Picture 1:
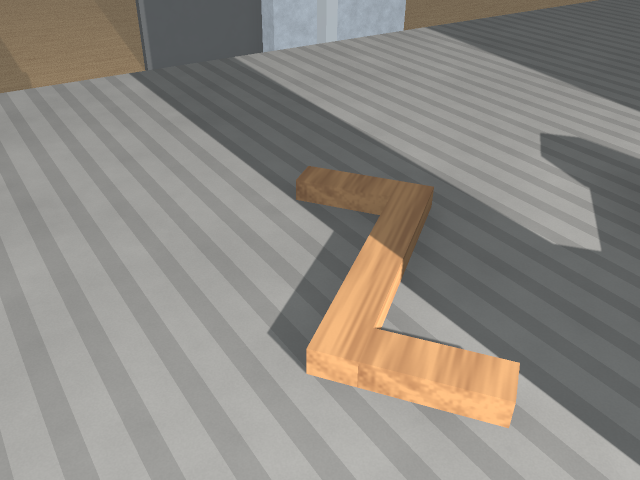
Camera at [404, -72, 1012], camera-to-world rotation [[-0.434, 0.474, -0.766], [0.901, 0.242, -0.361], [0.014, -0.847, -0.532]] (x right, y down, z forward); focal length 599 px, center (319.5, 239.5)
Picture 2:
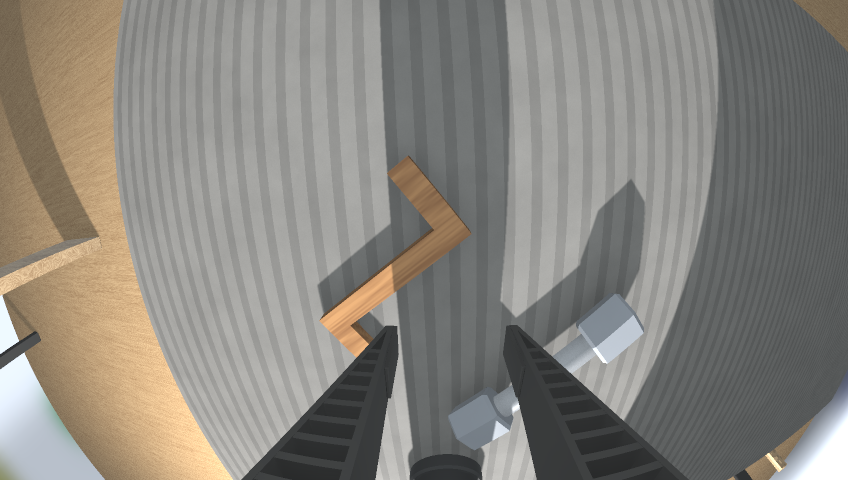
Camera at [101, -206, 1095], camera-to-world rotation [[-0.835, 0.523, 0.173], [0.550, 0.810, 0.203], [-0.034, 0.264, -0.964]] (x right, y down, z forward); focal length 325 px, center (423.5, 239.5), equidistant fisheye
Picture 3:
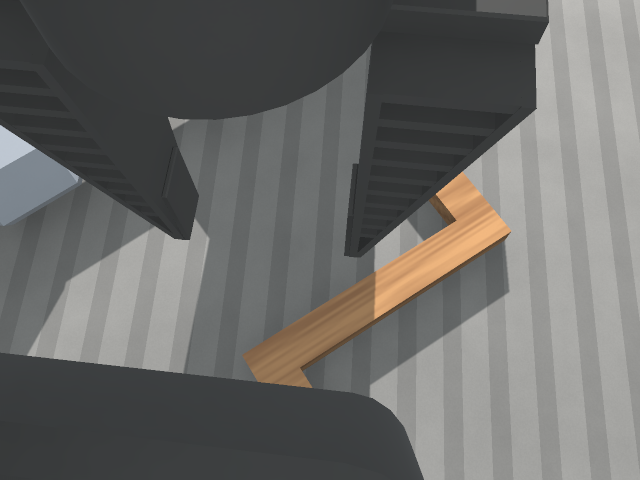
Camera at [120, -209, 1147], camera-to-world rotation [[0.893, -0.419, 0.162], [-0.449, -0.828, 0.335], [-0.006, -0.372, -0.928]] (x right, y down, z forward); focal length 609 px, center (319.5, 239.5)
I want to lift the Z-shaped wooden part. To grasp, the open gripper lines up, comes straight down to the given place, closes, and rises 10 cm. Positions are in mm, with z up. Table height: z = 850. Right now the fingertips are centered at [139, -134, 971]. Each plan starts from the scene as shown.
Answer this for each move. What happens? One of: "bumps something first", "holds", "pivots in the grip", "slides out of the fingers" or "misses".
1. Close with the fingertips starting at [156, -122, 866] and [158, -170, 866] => misses
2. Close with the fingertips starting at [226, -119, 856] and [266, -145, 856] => holds
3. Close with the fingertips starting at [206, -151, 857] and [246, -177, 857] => bumps something first
